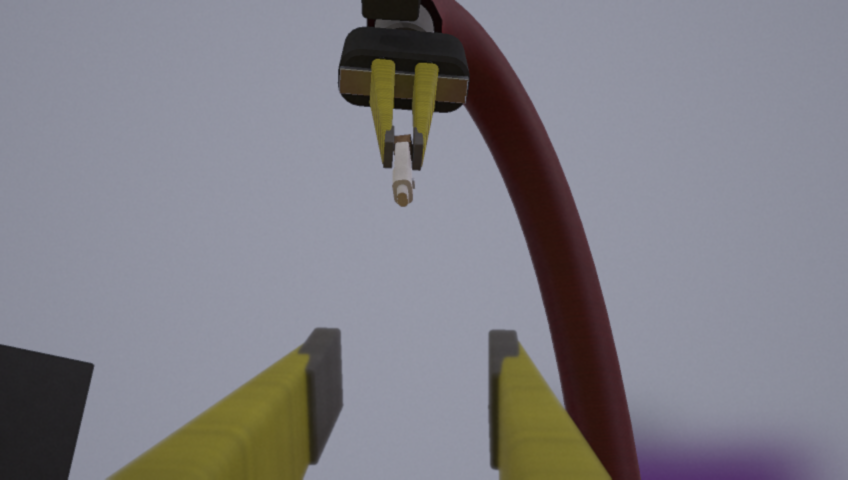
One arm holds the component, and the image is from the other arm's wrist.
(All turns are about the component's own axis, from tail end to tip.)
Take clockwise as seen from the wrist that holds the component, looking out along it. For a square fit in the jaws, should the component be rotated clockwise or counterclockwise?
counterclockwise

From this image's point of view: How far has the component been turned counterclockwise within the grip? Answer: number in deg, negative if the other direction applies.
+11.5
